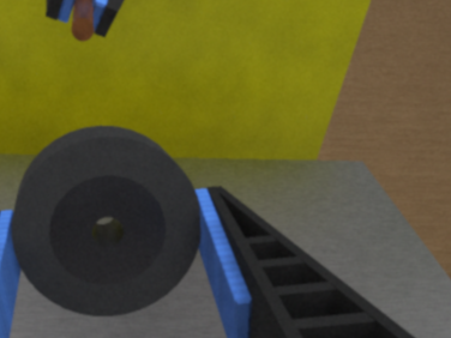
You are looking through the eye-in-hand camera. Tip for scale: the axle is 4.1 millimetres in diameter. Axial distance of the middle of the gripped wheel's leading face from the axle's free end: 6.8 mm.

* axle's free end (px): (82,29)
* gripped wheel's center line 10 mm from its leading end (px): (106,227)
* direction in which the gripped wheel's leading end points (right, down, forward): [-0.08, -0.35, 0.93]
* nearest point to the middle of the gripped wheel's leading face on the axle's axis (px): (82,38)
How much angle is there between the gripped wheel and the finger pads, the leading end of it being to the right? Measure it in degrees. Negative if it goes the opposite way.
-5
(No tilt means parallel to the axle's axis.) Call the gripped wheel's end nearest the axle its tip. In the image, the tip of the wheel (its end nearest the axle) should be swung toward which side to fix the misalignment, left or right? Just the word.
right
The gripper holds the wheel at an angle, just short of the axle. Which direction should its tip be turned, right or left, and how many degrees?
Right, 4 degrees
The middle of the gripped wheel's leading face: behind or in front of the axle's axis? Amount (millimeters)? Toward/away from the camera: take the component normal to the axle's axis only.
behind, 34.2 mm
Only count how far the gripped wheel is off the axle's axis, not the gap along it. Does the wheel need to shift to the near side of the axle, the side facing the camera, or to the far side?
near
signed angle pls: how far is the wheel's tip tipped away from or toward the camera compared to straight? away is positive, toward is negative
+11°
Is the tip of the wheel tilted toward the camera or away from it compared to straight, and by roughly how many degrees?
Away from the camera, 11°
